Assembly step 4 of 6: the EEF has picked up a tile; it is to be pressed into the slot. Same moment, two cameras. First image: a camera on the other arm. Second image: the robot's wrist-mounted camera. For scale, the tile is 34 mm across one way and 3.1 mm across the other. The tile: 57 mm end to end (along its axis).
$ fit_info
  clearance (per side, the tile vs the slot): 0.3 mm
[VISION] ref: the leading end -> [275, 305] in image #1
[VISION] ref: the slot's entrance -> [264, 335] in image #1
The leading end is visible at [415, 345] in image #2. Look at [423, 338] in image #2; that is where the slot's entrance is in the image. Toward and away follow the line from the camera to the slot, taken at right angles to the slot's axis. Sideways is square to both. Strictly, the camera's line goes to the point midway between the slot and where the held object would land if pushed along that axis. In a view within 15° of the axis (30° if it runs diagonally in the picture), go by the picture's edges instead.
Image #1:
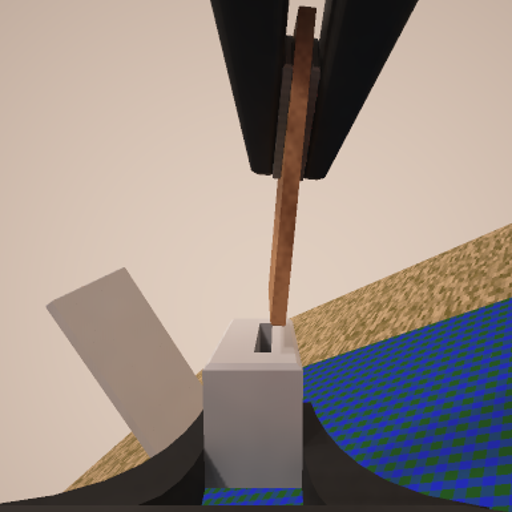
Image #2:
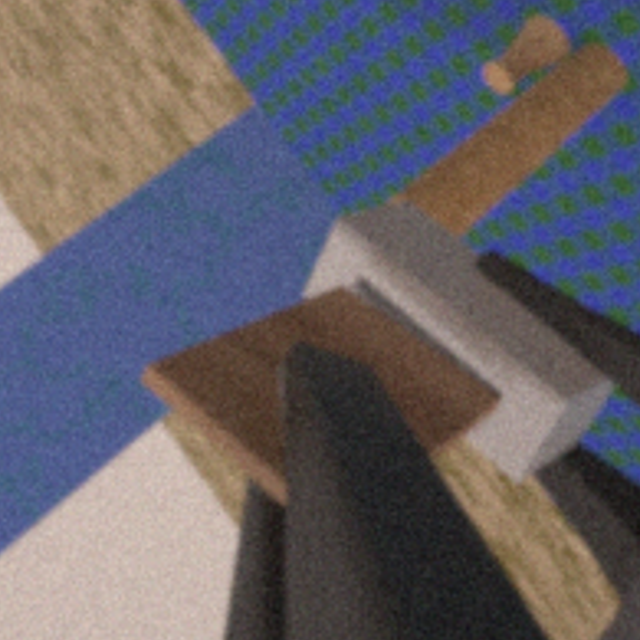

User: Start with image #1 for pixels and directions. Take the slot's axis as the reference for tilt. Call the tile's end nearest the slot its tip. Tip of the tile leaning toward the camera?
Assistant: No
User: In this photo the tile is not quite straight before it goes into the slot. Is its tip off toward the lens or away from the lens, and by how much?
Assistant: Away from the lens, 6°
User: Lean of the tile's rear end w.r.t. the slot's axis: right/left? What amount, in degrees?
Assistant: 5° right
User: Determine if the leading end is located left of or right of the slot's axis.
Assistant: Right
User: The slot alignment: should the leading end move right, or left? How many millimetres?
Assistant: 3 mm left
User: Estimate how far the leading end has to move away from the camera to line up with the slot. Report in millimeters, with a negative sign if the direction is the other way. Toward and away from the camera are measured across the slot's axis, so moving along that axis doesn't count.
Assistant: 2
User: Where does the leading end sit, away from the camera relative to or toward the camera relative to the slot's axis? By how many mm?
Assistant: 2 mm toward
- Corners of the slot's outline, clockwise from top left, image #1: [259, 323], [272, 323], [271, 352], [253, 352]
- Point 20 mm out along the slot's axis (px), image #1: [264, 253]
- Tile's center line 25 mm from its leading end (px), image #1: [285, 197]
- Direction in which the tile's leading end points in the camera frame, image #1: [-0.09, 0.96, 0.25]
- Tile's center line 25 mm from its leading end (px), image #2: [347, 384]
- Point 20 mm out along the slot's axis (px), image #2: [358, 366]
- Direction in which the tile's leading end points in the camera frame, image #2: [0.59, -0.05, 0.81]
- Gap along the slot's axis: 8 mm
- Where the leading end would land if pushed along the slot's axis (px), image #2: [439, 335]
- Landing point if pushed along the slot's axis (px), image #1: [275, 337]
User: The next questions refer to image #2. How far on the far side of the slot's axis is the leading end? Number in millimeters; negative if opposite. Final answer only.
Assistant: -4
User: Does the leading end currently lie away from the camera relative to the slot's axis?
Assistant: No
